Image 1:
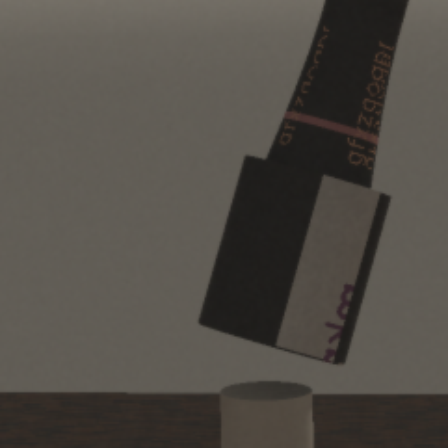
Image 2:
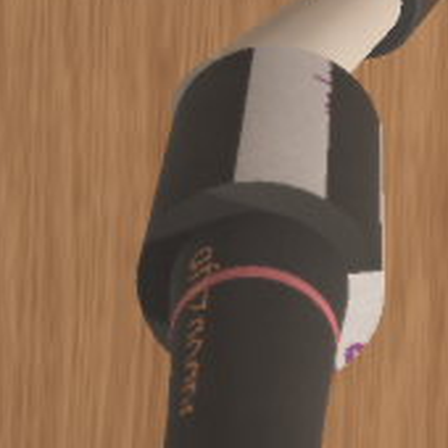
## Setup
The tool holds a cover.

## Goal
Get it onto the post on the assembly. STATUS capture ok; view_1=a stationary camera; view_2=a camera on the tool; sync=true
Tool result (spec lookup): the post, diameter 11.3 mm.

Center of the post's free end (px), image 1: (266, 390)
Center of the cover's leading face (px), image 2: (276, 137)
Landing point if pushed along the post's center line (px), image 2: (288, 125)

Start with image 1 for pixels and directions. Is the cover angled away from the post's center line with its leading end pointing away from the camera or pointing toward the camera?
Toward

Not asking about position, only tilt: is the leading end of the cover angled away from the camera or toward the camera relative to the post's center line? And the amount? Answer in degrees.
10 deg toward
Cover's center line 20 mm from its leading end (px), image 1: (313, 191)
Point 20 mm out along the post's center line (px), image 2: (161, 175)

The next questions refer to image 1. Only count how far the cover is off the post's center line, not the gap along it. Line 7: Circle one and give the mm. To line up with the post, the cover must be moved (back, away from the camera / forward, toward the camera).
Forward, toward the camera, 5.9 mm

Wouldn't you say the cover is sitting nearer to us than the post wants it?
No
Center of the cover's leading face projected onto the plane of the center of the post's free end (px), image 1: (271, 380)

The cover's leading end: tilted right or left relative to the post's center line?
Left

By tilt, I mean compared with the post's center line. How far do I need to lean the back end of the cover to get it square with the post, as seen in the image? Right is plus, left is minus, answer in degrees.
-17°
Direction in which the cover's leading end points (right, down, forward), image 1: [-0.28, 0.96, -0.07]
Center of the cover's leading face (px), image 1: (270, 344)
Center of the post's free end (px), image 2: (227, 117)
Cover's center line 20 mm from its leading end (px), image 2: (261, 272)
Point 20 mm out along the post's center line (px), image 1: (262, 230)

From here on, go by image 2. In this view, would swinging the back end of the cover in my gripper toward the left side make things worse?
No
